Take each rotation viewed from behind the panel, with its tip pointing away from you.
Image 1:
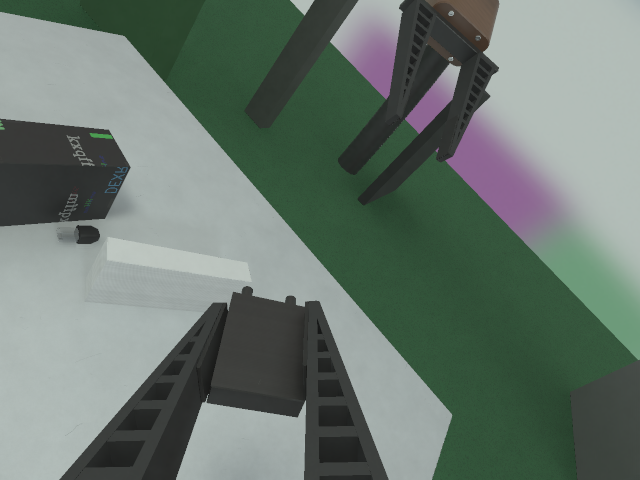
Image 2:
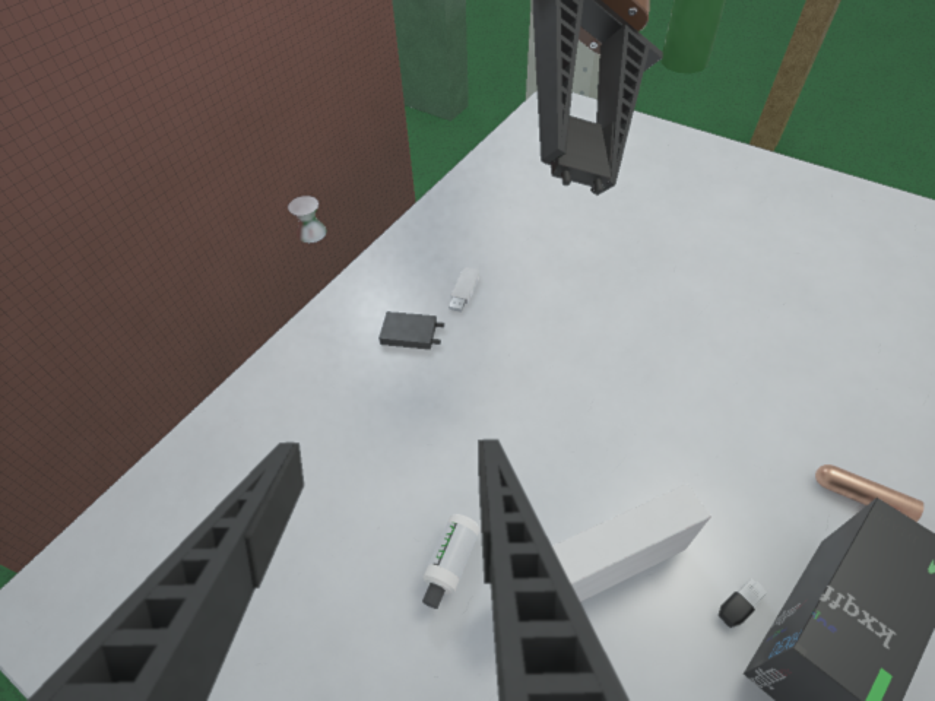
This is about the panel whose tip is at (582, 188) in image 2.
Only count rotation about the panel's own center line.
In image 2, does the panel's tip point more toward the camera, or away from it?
toward
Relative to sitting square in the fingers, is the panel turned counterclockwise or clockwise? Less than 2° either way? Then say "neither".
clockwise
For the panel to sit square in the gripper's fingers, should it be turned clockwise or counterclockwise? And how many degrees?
17° counterclockwise
